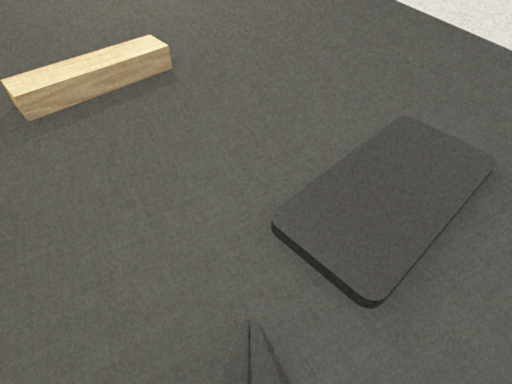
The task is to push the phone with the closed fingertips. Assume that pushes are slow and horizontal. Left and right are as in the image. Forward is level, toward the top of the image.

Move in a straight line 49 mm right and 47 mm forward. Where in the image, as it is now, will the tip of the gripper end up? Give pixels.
[333, 243]

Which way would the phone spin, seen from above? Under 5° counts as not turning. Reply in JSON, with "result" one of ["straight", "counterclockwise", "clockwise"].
{"result": "straight"}

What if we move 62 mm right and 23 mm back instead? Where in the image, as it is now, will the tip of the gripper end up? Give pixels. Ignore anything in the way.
[388, 375]

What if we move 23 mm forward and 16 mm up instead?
[249, 265]

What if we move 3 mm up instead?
[249, 320]
